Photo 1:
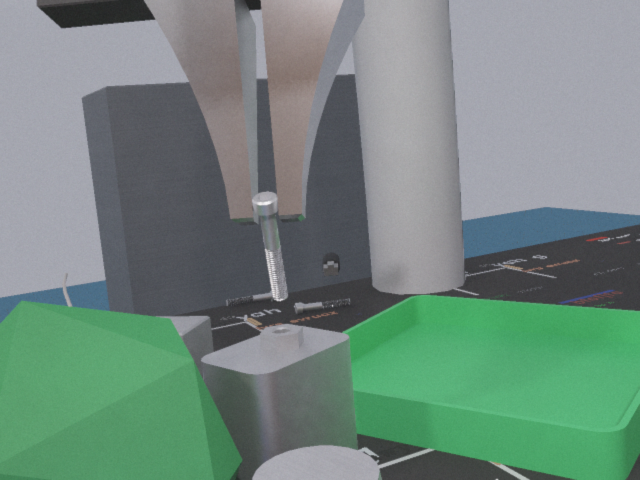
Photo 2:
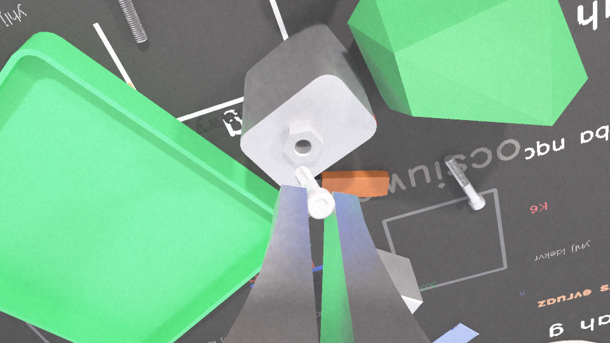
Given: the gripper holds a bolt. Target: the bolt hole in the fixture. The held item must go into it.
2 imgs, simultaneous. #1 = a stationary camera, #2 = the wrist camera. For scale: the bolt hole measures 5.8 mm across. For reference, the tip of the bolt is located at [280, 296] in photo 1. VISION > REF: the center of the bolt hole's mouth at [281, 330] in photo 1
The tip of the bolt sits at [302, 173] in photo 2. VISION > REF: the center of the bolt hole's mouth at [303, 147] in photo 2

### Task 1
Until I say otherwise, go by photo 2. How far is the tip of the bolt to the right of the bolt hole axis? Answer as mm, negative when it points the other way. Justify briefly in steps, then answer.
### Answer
Leading end at [302, 173], bolt hole at [303, 147]
Gap along the axis ≈ 10.1 mm
Pushed straight in, it lands at [300, 156]
Its miss has a component of 3.7 px left
Scale that way ≈ 2.9 px/mm
Offset = 3.7 / 2.9 = 1.3 mm
So: -1.3
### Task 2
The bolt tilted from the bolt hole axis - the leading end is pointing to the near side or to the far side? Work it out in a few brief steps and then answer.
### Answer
Leading end at [302, 173]
30 mm back along its center line: [317, 199]
If it were straight, that would be at [308, 234]
The difference has a component of 29.1 px to the near side
At about 2.74 px/mm, that's 29.1 / 2.74 = 10.6 mm
Its rear end leans asin(10.6 / 30) = 21° that way, so its leading end points to the far side
So: Far side
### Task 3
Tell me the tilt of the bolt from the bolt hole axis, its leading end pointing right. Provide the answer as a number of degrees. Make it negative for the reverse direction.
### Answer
-7
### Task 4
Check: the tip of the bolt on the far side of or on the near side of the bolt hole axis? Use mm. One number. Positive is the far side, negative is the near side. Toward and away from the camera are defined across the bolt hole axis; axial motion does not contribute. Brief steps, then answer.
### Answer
Photo 2: leading end at [302, 173], bolt hole at [303, 147]
Photo 1: leading end at [280, 296], bolt hole at [281, 330]
Let g be the gap along the axis, d the offset away from photo 2's camera, and s the offset to the right in photo 2
s ≈ -1.3 mm
In photo 2 it looks 8.3 mm out along the axis: 0.54 g + 0.84 d + 0.01 s = 8.3
In photo 1 it looks 10.7 mm out along the axis: 0.96 g + 0.27 d - 0.05 s = 10.7
Solving: g = 10.1 mm, d = 3.4 mm
So: 3.4
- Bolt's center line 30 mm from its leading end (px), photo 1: [267, 215]
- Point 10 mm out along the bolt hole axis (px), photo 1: [278, 299]
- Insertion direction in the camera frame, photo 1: [0.08, 0.98, 0.16]
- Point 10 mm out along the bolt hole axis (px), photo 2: [305, 164]
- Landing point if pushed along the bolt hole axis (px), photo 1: [283, 326]
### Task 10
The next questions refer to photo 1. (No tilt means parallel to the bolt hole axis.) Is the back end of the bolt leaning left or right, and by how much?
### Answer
Left, 3°
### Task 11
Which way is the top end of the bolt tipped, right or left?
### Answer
It's tipped left.
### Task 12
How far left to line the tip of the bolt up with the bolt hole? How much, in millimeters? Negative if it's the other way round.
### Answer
0.7
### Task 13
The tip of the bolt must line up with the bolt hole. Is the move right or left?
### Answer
Left
